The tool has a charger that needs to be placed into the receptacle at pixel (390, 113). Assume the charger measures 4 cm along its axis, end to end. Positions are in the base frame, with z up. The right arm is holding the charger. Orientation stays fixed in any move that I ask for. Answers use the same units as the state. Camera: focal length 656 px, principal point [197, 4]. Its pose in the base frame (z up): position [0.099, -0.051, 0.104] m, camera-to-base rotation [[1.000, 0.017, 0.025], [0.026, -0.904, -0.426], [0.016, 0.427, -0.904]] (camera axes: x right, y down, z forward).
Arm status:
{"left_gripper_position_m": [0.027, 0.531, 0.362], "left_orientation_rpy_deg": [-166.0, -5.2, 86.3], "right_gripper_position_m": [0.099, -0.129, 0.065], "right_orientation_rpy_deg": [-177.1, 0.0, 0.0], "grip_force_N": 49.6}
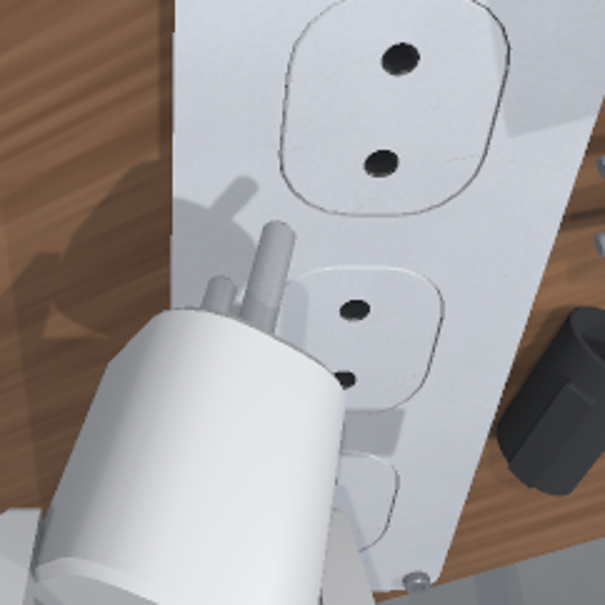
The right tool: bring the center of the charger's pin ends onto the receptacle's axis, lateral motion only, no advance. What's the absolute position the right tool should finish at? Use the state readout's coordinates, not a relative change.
[0.121, -0.115, 0.065]
